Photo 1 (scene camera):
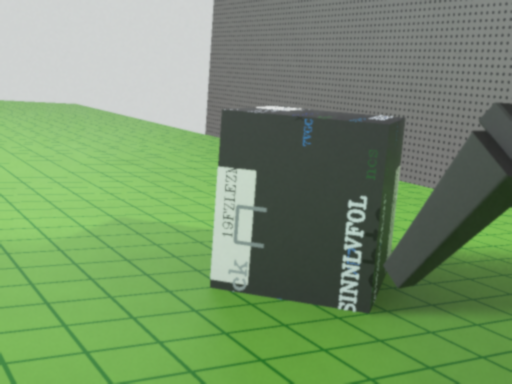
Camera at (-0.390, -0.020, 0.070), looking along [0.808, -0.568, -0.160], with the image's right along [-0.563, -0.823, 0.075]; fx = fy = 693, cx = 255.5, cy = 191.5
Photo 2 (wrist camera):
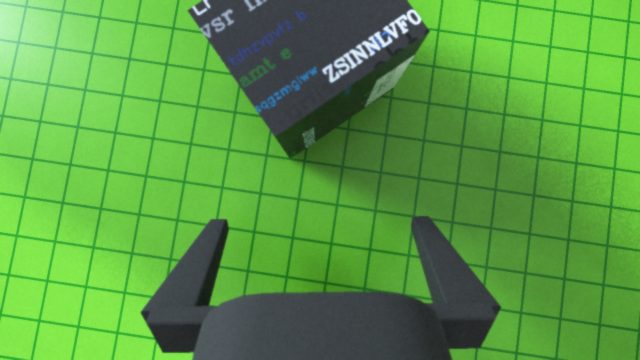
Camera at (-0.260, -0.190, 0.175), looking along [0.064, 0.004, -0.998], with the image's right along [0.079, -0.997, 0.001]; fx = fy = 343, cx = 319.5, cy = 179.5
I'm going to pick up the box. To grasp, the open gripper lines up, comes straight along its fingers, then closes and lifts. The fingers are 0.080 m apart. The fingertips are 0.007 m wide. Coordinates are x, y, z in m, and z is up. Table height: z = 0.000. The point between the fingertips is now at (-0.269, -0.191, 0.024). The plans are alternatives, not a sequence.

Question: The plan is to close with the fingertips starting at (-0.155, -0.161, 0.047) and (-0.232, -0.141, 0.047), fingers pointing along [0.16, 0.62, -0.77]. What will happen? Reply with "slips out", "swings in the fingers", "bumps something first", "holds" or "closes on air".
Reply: slips out

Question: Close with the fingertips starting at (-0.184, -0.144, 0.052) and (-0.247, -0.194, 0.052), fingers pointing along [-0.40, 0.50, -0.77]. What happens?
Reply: It's held firmly, and lifts cleanly.

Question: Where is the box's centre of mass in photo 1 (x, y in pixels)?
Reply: (315, 196)

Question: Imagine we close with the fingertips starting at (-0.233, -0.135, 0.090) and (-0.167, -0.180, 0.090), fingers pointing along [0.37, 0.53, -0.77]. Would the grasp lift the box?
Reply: No.

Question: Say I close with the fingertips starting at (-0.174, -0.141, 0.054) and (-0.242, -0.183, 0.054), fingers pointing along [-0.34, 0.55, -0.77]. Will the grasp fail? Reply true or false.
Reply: false

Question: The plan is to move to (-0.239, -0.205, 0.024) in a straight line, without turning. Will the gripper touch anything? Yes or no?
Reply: No
